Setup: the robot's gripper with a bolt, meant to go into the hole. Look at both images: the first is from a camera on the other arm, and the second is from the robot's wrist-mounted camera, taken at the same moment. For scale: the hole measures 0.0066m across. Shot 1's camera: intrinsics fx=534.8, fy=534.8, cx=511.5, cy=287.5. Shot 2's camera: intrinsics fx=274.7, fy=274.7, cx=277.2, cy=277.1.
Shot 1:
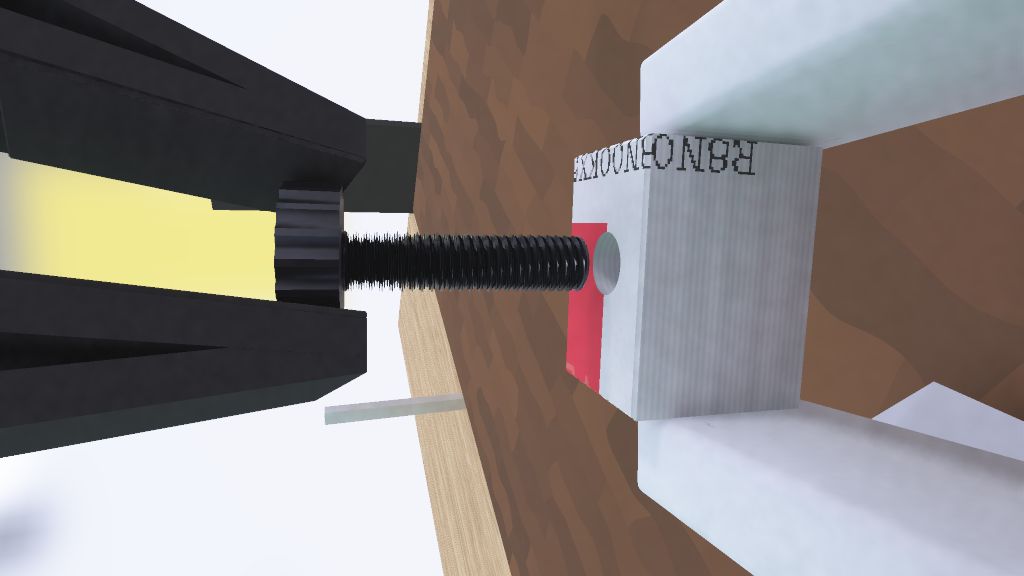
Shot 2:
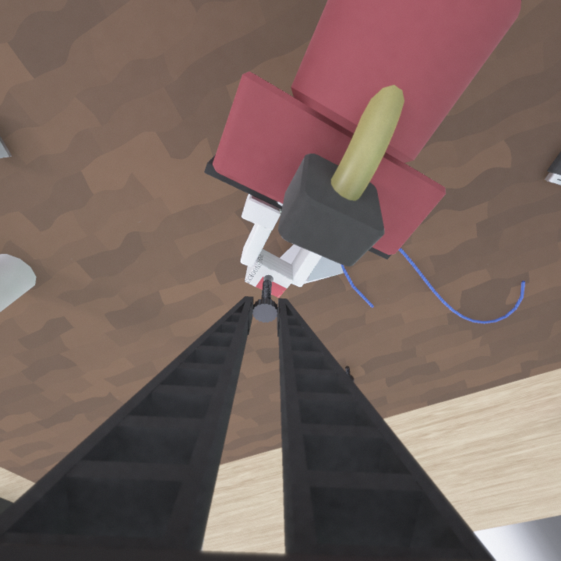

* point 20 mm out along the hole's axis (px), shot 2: [267, 298]
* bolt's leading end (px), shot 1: [578, 263]
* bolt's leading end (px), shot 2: [267, 282]
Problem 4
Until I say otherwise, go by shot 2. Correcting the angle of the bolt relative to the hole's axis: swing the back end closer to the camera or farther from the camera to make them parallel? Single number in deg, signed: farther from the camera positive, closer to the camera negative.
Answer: 0.0
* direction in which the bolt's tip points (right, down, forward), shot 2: [0.01, -0.58, 0.82]
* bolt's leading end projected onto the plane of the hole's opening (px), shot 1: [599, 263]
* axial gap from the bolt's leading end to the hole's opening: 2.4 mm
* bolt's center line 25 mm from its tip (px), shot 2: [265, 308]
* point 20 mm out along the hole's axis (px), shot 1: [412, 261]
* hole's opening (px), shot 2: [268, 278]
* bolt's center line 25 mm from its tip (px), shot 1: [331, 261]
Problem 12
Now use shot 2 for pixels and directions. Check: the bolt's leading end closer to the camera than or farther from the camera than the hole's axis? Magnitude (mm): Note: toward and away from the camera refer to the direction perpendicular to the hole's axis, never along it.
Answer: farther, 1.5 mm
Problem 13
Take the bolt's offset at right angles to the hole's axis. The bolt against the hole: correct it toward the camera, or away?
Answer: toward the camera
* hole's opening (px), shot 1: [605, 263]
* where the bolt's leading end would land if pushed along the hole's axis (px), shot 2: [267, 280]
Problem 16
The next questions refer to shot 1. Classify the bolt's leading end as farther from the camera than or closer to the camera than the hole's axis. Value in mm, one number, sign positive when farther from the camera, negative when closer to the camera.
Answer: 1.6
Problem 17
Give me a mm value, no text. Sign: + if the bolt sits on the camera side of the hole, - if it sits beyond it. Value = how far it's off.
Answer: -1.6
